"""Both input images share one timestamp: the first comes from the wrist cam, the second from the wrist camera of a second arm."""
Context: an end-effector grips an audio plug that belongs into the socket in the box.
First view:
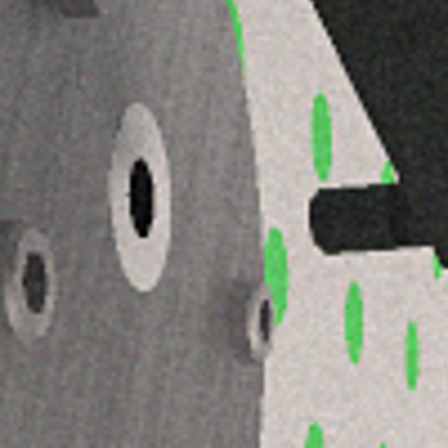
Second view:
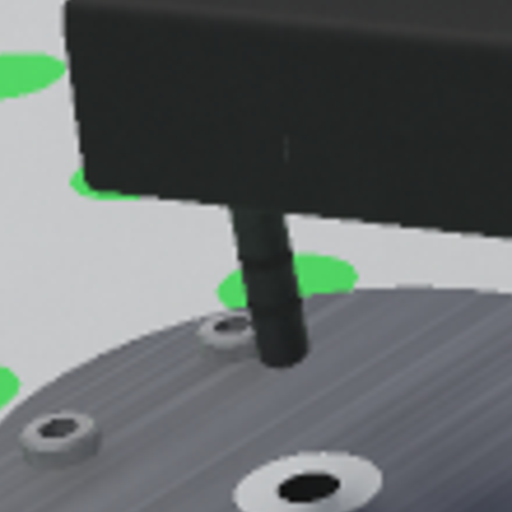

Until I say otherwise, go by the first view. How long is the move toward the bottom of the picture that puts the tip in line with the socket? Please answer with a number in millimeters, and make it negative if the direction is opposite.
-1
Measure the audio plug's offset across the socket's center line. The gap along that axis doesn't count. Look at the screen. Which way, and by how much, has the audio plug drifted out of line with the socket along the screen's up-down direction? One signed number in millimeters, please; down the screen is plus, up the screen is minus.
+1 mm
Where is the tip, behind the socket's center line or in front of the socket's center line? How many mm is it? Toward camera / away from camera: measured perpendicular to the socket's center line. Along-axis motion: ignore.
1 mm behind
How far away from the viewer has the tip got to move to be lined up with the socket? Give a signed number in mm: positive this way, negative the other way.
-1
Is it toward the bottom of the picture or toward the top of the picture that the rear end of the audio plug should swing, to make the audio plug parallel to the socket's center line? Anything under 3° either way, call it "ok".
down
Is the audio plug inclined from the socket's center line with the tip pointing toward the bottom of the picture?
yes
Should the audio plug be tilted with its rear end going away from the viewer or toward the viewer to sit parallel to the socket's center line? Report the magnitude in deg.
2.2° toward
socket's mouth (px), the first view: (141, 198)
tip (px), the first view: (313, 222)
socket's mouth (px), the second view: (308, 488)
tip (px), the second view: (285, 359)
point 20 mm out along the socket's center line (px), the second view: (273, 212)
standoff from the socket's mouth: 9 mm
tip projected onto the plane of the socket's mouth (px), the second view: (300, 479)
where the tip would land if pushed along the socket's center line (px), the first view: (146, 221)
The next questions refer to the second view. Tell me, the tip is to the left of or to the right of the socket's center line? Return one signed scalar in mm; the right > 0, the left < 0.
0
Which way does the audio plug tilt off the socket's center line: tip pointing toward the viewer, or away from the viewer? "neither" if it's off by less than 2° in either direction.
away
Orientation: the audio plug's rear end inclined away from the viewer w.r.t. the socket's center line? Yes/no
no
